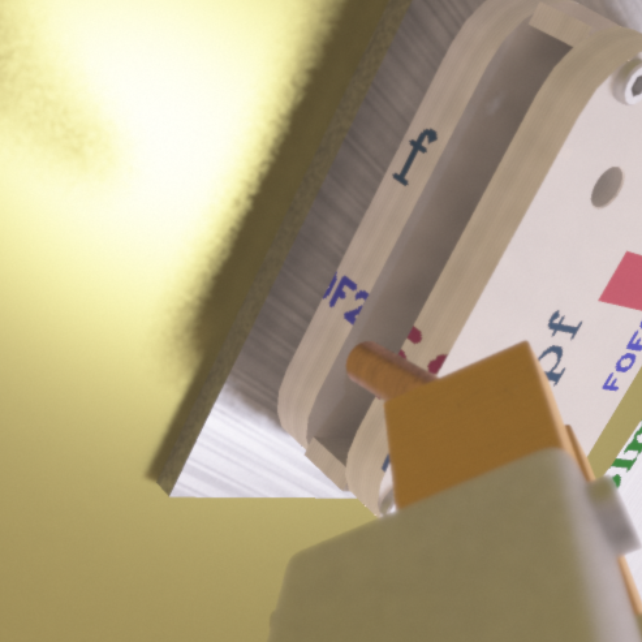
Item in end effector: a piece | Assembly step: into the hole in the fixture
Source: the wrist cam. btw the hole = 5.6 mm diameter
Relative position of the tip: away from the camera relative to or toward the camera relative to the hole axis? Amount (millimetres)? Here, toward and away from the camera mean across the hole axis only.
24 mm toward
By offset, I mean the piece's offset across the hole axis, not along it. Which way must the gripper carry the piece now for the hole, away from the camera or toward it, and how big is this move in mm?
Away from the camera, 24 mm.
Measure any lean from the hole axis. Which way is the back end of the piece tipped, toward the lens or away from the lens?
Toward the lens
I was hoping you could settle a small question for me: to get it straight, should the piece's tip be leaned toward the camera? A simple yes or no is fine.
Yes
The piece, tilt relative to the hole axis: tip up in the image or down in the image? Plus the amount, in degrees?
8 deg down
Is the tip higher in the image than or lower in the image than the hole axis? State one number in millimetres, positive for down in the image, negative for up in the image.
+33
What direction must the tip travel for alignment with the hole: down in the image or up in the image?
up
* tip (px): (365, 362)
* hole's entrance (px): (608, 187)
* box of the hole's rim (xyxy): [592, 167, 623, 207]
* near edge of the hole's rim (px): (599, 179)
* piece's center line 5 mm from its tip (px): (387, 375)
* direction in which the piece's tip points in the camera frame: [-0.43, -0.28, 0.86]
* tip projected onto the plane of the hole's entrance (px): (354, 353)
